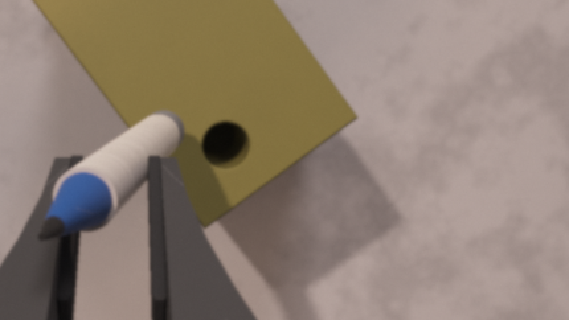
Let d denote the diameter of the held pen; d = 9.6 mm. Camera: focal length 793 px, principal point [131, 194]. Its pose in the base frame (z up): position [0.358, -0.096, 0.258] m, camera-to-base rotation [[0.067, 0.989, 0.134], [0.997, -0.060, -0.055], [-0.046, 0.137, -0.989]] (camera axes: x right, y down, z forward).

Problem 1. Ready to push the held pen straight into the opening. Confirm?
Not yet. Swing the held pen's rear end 9 deg to the right and 5 deg toward the top of the picture, pivoting on its leading end. Shift the held pen 14.9 mm to the right and 4.2 mm toward the bottom of the picture. Then push it straight in.
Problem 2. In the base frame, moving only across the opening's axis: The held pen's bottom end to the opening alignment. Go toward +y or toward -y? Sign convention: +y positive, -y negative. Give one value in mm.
14.6
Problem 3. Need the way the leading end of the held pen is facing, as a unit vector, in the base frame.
[-0.07, 0.15, -0.99]
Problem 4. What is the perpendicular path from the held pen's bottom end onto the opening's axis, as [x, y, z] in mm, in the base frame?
[5.2, 14.6, 0.0]
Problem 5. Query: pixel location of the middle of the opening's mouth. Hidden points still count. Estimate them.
[225, 145]
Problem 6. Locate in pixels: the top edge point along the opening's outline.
[226, 121]
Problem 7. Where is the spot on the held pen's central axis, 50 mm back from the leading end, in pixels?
[120, 169]
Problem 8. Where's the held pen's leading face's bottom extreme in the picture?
[164, 146]
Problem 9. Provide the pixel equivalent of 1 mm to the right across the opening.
4.1
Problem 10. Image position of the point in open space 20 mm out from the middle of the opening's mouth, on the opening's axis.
[232, 152]
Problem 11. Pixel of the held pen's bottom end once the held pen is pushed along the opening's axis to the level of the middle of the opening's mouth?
[165, 128]
